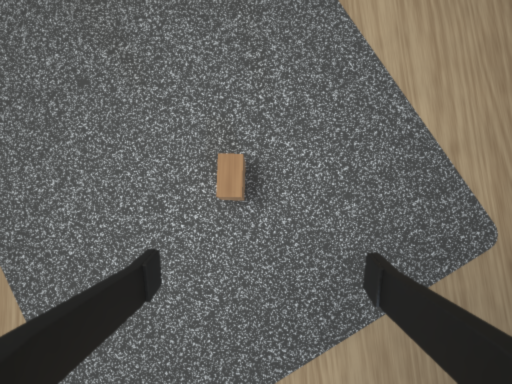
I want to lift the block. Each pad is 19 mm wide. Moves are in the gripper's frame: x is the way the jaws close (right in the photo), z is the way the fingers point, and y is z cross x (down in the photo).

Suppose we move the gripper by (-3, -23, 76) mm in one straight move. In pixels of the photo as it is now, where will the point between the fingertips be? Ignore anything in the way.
(258, 190)

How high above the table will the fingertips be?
45 mm

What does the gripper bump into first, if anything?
Nothing

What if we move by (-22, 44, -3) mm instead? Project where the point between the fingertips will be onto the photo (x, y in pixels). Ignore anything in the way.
(218, 344)

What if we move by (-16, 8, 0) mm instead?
(230, 281)
